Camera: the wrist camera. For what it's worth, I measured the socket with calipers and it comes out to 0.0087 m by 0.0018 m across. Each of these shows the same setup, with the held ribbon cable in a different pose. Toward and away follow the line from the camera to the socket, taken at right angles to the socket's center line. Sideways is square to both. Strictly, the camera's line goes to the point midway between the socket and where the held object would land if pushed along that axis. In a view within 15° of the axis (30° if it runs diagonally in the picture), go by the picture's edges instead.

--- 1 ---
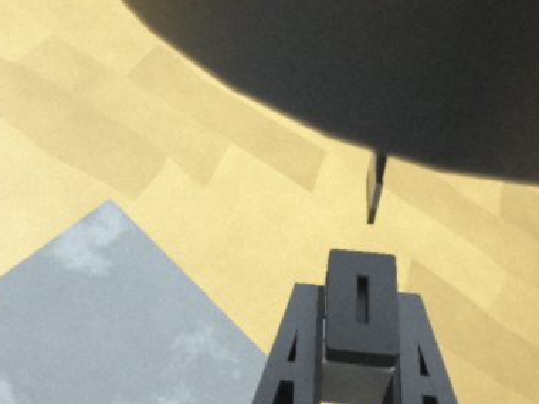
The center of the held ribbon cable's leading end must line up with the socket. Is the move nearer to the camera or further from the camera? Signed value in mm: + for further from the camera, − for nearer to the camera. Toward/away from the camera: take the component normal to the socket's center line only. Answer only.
-4
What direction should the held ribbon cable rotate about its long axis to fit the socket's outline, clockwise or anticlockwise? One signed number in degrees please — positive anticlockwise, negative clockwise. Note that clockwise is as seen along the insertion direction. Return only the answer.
-1
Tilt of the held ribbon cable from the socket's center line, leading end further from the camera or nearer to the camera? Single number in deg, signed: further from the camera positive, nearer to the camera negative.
0
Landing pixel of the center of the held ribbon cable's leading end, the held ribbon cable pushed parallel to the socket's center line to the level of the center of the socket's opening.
x=354, y=276
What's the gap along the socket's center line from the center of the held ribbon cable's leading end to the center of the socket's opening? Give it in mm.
22 mm

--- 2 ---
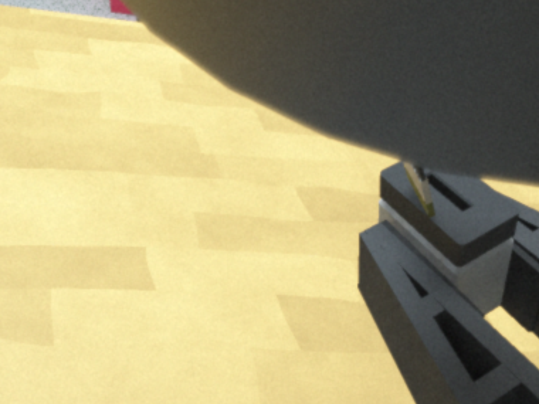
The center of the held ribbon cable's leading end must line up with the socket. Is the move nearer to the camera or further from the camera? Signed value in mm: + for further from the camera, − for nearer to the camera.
3
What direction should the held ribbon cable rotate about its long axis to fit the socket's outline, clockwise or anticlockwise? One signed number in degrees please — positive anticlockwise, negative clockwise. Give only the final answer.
17
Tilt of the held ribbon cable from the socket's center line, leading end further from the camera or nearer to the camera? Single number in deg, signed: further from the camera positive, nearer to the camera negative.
15
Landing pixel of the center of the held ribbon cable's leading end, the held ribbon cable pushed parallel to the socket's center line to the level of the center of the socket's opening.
x=420, y=202
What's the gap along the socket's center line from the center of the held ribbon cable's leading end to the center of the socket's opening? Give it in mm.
1 mm

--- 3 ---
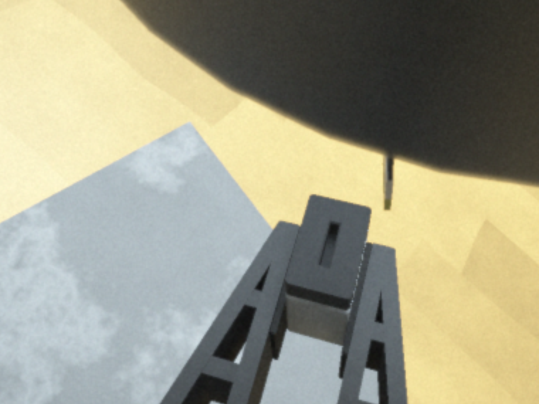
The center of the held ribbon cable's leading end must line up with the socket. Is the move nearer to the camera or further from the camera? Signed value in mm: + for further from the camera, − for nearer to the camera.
0
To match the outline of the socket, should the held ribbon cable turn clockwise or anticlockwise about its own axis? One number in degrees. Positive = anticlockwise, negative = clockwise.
-12
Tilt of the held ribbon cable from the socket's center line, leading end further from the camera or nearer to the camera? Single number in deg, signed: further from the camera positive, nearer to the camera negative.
6
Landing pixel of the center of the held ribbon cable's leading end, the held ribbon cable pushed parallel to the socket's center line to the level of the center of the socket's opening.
x=374, y=252
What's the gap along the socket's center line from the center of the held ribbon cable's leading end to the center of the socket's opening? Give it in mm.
22 mm

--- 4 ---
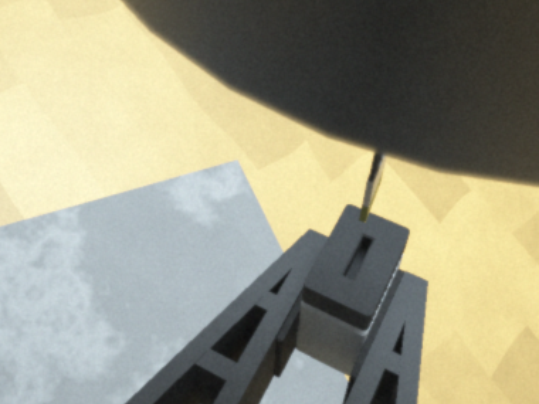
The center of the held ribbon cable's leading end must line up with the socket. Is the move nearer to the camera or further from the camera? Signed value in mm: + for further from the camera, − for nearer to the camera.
0
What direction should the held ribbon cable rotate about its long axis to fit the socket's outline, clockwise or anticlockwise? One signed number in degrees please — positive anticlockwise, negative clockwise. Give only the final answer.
-5
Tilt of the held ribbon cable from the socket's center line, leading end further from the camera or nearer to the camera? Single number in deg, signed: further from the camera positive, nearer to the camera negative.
2
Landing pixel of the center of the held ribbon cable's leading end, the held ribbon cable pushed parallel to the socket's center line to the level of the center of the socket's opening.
x=358, y=255
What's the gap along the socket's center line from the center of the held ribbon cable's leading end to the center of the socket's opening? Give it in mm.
15 mm

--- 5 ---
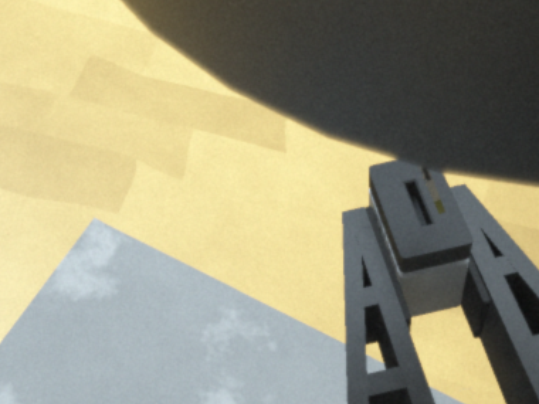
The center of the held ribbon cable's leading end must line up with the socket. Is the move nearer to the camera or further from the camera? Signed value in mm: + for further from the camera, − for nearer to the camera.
4
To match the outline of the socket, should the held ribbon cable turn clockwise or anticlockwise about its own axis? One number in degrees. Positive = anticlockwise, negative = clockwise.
0
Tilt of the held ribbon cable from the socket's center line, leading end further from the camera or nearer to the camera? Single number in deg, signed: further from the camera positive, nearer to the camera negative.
7
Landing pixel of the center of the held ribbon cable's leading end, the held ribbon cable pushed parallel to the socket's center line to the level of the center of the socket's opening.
x=429, y=226
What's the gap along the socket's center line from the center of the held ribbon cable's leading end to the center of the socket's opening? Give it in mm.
10 mm

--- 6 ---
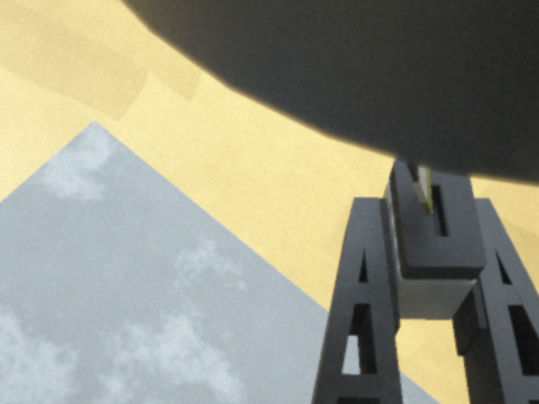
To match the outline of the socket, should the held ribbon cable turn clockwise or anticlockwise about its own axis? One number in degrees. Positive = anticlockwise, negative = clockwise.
5
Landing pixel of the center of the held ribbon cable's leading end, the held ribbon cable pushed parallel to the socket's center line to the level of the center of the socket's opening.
x=422, y=203
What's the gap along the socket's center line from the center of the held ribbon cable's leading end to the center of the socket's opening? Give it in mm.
4 mm

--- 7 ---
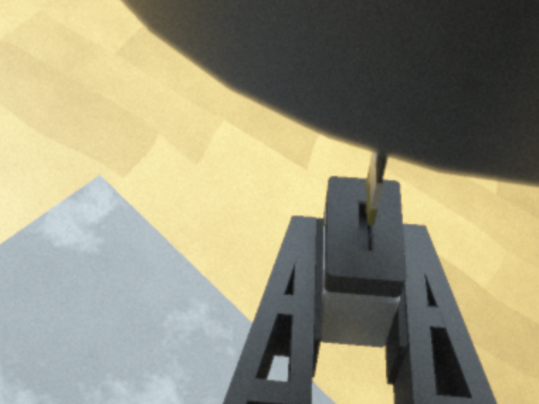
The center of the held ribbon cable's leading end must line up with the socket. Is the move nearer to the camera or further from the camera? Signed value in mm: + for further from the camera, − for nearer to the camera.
0
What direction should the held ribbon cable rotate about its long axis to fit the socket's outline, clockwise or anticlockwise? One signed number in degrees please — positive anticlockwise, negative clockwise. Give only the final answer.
0
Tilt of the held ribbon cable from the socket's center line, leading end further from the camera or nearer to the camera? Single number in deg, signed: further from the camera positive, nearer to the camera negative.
0
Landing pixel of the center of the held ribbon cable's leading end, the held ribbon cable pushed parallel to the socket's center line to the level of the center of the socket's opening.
x=365, y=225
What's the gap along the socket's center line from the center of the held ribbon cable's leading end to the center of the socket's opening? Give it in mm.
6 mm

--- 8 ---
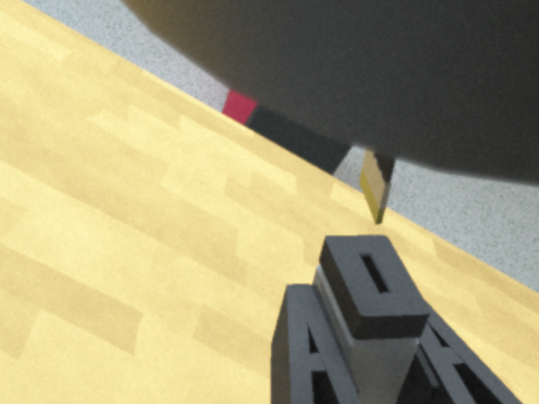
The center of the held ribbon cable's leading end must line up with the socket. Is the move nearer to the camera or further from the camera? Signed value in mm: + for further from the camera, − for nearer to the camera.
2
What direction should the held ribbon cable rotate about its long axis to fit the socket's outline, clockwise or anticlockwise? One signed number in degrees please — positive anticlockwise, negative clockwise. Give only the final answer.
-1
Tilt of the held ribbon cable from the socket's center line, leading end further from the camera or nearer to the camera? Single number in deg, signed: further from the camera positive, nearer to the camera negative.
21
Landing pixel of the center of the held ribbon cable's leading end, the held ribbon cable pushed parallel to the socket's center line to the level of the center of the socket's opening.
x=349, y=272
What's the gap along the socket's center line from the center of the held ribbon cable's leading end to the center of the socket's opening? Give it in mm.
14 mm
